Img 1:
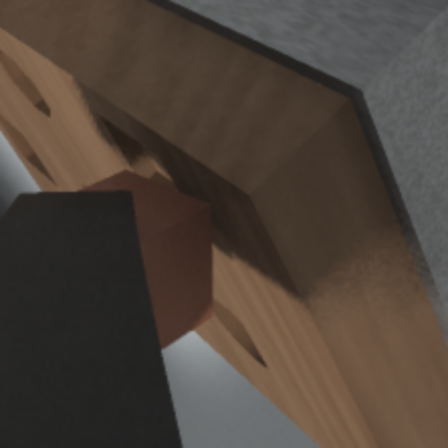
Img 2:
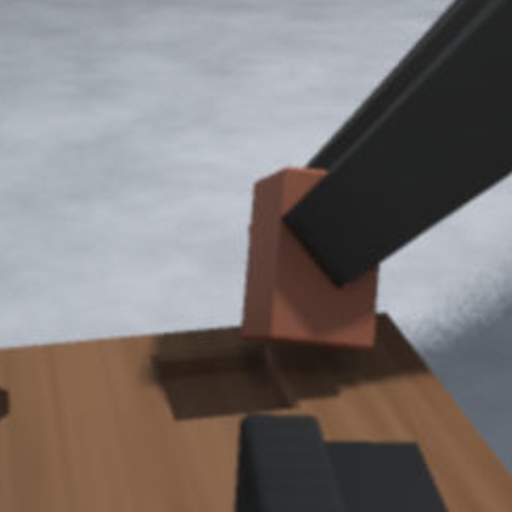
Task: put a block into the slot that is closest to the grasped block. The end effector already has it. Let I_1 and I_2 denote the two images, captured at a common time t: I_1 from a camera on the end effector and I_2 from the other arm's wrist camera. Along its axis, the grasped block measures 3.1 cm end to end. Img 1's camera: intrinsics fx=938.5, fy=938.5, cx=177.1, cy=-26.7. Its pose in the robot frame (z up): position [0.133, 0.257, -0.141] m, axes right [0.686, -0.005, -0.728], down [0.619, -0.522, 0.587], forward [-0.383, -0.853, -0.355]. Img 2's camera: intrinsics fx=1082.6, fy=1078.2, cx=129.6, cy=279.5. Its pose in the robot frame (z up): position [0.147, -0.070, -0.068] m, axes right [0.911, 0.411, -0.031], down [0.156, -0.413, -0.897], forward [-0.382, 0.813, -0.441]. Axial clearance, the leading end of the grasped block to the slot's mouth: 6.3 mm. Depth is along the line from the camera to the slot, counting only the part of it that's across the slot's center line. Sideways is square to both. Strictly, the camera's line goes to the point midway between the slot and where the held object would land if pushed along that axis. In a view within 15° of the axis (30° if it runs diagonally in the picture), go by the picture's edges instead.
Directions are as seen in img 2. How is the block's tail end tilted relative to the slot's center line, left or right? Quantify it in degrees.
right, 3°
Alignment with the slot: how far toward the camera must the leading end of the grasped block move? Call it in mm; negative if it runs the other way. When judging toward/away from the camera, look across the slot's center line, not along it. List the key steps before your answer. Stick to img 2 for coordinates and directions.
Img 2: tip at [304, 343], slot at [221, 380]
Img 1: tip at [170, 239], slot at [146, 174]
Let g be the gap along the axis, d the offset away from img 2's camera, and s the offset to the right in img 2
s ≈ 15.2 mm
In img 2 it looks 7.2 mm out along the axis: 0.85 g + 0.52 d - 0.02 s = 7.2
In img 1 it looks 3.8 mm out along the axis: 0.98 g - 0.17 d - 0.11 s = 3.8
Solving: g = 6.3 mm, d = 4.1 mm
=> +4.1
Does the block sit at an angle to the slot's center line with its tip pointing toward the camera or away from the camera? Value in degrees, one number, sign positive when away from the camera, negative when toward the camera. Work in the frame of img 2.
-31
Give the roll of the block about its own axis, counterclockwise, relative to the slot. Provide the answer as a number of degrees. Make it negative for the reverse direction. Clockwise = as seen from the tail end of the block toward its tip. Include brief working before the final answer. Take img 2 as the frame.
Across its tip, its midline runs from [257, 338] to [349, 348]
Matched to the slot, that would run from [257, 338] to [350, 348]
So it's rolled about 1° counterclockwise
=> +1
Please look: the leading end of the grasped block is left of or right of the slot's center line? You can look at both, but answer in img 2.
right
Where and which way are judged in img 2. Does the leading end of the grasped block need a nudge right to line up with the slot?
no
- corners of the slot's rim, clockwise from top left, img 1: [90, 110], [157, 158], [204, 241], [137, 188]
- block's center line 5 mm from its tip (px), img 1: [149, 251]
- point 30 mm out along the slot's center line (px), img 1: [14, 293]
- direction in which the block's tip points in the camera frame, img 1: [0.69, -0.18, 0.70]
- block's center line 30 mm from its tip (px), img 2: [317, 186]
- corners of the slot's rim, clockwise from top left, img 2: [155, 357], [263, 347], [293, 405], [174, 417]
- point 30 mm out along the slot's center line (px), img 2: [222, 235]
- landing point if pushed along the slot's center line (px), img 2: [302, 372]
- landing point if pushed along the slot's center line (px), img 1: [198, 213]
